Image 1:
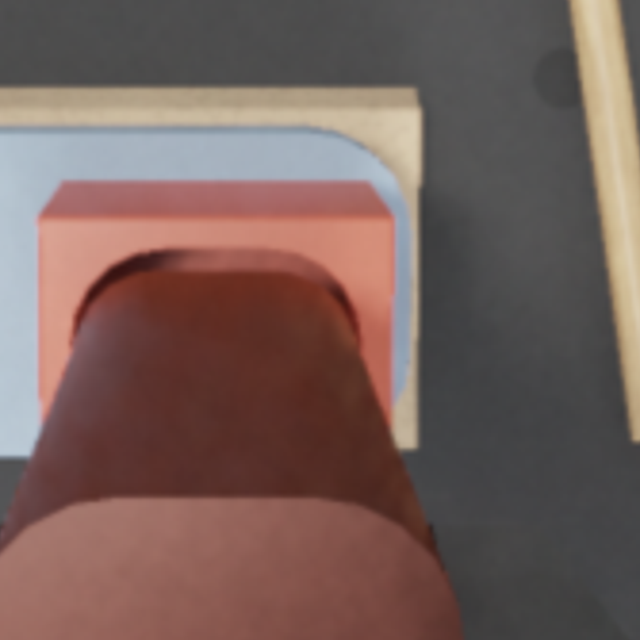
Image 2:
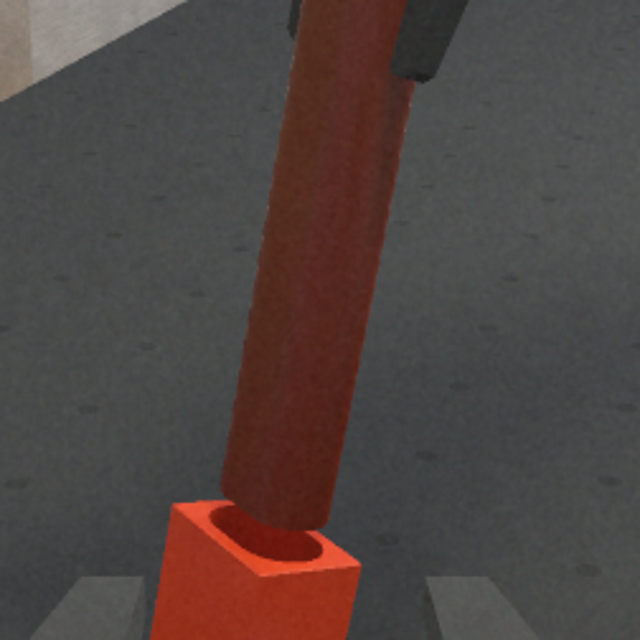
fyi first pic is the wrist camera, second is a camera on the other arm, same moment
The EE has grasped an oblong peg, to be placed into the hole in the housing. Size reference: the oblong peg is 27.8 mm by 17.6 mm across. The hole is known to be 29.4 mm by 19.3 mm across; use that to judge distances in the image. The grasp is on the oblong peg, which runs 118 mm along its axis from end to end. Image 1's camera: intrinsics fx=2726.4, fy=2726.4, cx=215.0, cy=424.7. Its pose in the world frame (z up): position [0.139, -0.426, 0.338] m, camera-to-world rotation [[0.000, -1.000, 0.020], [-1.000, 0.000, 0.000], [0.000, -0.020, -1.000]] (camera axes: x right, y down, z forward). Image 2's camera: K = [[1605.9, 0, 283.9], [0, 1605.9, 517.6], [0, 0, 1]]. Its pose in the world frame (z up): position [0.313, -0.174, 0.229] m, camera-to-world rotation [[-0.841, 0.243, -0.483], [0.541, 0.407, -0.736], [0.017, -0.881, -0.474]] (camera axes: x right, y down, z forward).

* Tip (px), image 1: [215, 358]
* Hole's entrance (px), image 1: [215, 343]
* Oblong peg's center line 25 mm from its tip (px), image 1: [215, 397]
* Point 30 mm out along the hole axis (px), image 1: [215, 389]
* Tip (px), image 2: [273, 503]
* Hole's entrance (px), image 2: [265, 532]
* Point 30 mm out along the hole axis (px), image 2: [290, 400]
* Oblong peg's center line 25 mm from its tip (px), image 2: [293, 392]
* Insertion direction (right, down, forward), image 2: [-0.18, 0.91, 0.37]
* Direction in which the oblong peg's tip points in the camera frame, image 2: [-0.17, 0.91, 0.38]
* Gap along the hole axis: 6.7 mm
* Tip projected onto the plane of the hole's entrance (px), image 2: [267, 532]
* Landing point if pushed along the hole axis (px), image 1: [215, 349]
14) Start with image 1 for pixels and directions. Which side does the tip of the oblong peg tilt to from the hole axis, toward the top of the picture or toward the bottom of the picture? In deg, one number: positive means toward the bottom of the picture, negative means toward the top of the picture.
0.3
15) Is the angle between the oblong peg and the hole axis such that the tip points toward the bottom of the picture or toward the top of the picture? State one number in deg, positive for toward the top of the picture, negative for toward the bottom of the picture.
-0.3
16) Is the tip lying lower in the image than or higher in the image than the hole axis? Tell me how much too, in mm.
Lower, 0.6 mm
